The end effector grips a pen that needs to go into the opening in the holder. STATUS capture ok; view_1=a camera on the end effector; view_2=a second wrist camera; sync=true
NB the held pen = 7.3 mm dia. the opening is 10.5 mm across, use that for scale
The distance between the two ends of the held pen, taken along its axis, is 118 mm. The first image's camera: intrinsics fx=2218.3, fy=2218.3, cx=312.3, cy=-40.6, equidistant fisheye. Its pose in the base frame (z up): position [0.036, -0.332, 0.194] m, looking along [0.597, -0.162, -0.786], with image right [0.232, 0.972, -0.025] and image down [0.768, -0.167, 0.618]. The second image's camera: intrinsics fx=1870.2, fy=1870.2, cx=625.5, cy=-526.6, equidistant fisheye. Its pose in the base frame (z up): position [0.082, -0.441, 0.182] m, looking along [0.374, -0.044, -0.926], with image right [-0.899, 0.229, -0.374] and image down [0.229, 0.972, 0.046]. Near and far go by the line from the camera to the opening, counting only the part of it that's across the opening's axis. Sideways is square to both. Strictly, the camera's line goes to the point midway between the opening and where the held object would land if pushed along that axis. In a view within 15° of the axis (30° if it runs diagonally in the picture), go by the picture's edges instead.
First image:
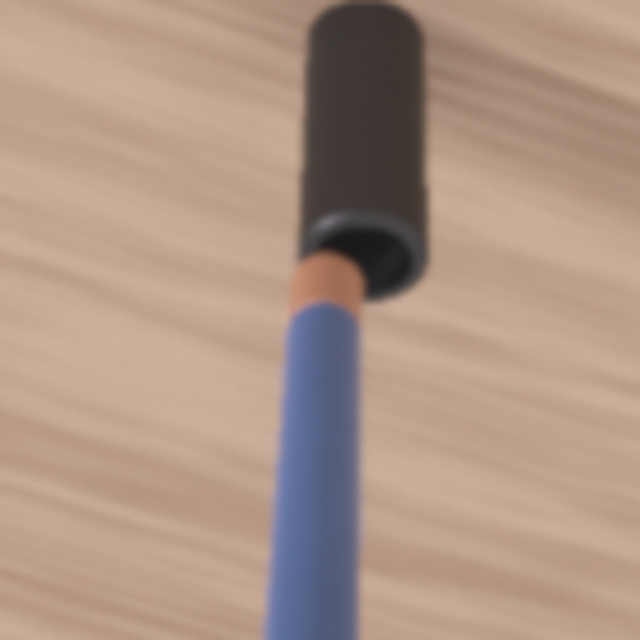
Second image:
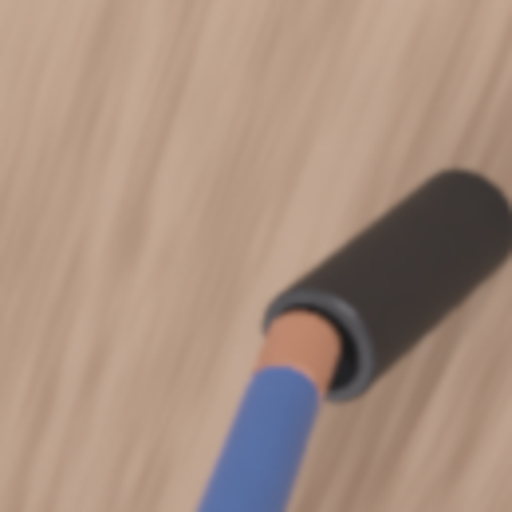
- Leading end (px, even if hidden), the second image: (304, 339)

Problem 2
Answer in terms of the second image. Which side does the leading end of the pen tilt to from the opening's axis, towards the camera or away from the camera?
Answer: Away

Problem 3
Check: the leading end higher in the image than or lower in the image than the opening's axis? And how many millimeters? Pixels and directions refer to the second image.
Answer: Higher, 1 mm
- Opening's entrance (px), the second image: (316, 347)

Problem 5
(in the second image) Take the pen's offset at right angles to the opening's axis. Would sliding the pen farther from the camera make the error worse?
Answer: No
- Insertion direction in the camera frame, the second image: [0.37, -0.05, 0.93]
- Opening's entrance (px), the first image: (363, 261)
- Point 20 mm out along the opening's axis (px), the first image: (361, 409)
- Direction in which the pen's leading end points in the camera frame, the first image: [0.02, -0.29, 0.96]
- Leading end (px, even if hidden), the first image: (326, 283)
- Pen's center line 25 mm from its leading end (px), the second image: (256, 470)
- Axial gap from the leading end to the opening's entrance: 5 mm
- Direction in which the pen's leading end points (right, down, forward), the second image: [0.01, -0.04, 1.00]
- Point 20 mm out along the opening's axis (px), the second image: (209, 435)
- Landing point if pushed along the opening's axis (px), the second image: (328, 320)
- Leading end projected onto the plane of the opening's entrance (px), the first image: (327, 249)
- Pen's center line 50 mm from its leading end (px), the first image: (315, 546)

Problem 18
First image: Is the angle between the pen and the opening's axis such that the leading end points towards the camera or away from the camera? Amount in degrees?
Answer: Away, 21°

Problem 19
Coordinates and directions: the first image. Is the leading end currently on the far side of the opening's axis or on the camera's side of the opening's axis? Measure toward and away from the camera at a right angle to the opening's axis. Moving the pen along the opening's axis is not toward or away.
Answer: Camera's side
